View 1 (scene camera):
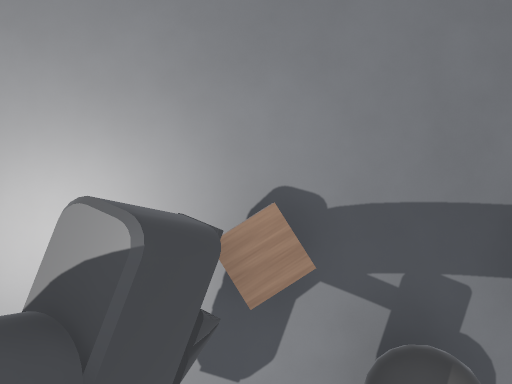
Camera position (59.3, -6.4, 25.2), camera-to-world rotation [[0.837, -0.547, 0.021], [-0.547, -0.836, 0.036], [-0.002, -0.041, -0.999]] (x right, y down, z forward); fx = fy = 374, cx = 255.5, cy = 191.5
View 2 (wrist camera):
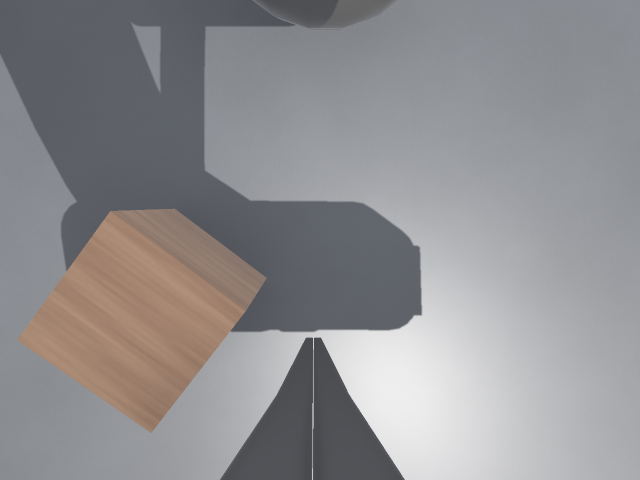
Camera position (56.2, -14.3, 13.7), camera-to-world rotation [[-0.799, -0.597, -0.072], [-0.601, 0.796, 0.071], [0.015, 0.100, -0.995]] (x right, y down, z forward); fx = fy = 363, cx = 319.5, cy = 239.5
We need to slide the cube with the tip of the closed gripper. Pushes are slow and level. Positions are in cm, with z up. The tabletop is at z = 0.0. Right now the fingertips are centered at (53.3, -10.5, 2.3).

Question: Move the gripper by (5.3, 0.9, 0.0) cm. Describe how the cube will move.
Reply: It slides, and turns counterclockwise by about 30° (seen from above).

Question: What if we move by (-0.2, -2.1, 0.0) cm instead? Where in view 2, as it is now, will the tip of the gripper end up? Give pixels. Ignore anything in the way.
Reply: (358, 306)

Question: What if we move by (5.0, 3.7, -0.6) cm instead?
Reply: (130, 344)

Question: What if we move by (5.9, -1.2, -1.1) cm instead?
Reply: (197, 213)

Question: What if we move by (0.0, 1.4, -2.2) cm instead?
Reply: (292, 357)

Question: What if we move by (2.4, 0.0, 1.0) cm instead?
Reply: (248, 320)

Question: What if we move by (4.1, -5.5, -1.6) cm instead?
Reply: (314, 146)
